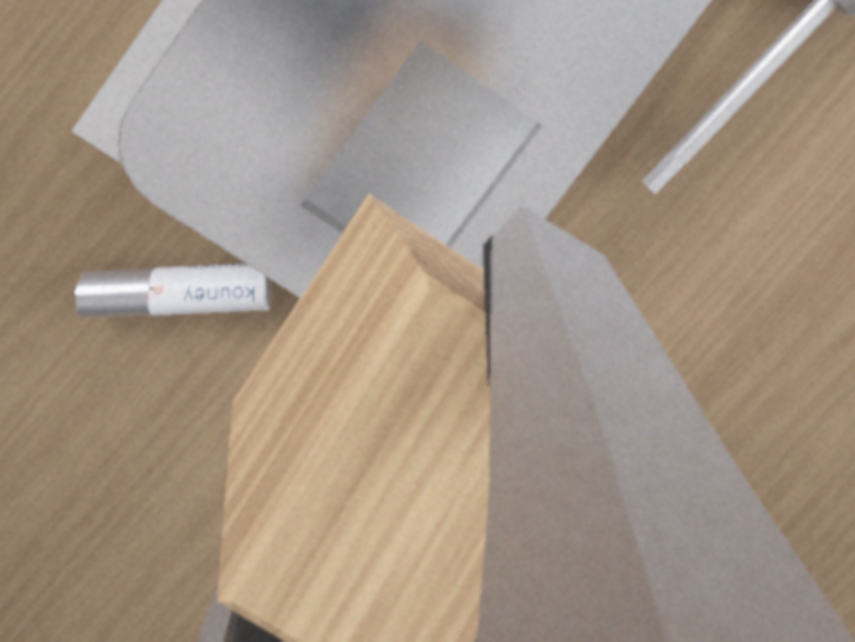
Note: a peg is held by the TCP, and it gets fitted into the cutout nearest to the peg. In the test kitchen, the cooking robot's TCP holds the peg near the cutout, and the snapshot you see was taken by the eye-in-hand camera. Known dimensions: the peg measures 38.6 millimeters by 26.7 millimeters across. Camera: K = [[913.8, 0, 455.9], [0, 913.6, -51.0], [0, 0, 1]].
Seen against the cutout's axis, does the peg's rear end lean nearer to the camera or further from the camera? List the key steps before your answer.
Leading end at x=368, y=335
50 mm back along its center line: x=417, y=471
If it were straight, that would be at x=344, y=578
The difference has a component of 94.7 px nearer to the camera
At about 7.9 px/mm, that's 94.7 / 7.9 = 12.0 mm
Its rear end leans asin(12.0 / 50) = 14° that way, so its leading end points further from the camera
Answer: nearer
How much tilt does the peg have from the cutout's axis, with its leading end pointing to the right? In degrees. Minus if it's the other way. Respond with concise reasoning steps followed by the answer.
Leading end at x=368, y=335
50 mm back along its center line: x=417, y=471
If it were straight, that would be at x=344, y=578
The difference has a component of 67.9 px to the right
At about 8.75 px/mm, that's 67.9 / 8.75 = 7.8 mm
Its rear end leans asin(7.8 / 50) = 9° that way, so its leading end points to the left
Answer: -9
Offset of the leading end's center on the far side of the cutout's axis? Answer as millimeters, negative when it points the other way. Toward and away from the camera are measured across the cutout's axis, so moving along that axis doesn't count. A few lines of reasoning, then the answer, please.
Leading end at x=368, y=335, cutout at x=421, y=165
Gap along the axis ≈ 37.3 mm
Pushed straight in, it lands at x=378, y=235
Its miss has a component of 71.9 px further from the camera
Scale that way ≈ 4.59 px/mm
Offset = 71.9 / 4.59 = 15.7 mm
Answer: 15.7
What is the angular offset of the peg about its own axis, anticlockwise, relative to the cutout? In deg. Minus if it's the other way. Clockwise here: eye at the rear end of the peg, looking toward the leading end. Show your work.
Across its leading end, its midline runs from x=305, y=433 to x=428, y=240
Matched to the cutout, that would run from x=305, y=433 to x=428, y=240
So it's rolled about 0°
Answer: 0
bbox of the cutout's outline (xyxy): [299, 40, 542, 285]
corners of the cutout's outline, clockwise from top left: x=420, y=40, x=542, y=125, x=421, y=285, x=299, y=205
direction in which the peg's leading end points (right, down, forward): [-0.21, 0.10, 0.97]
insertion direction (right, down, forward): [-0.04, -0.14, 0.99]
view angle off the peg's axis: 18°
